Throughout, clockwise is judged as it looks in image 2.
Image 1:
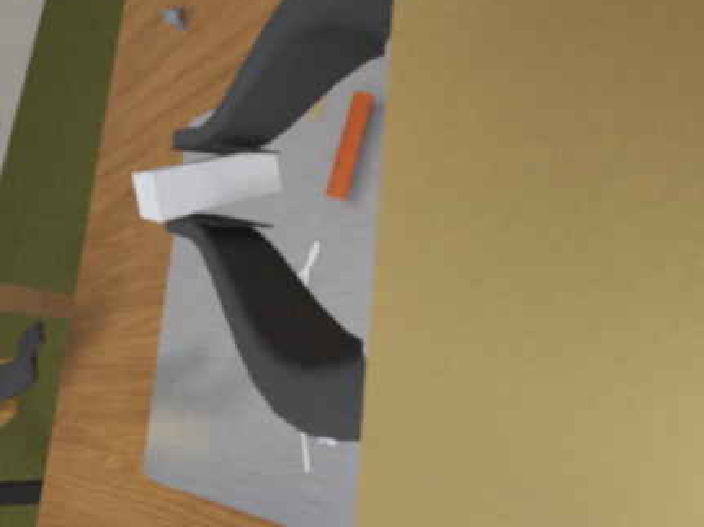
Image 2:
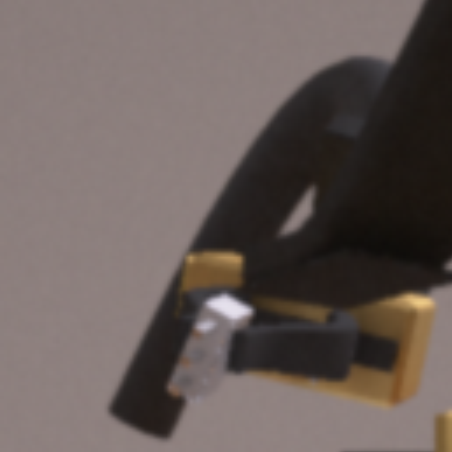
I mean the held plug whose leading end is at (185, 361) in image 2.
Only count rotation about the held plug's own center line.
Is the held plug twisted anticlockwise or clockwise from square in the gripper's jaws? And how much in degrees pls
Clockwise, 17°
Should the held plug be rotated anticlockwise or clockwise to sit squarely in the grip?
Anticlockwise
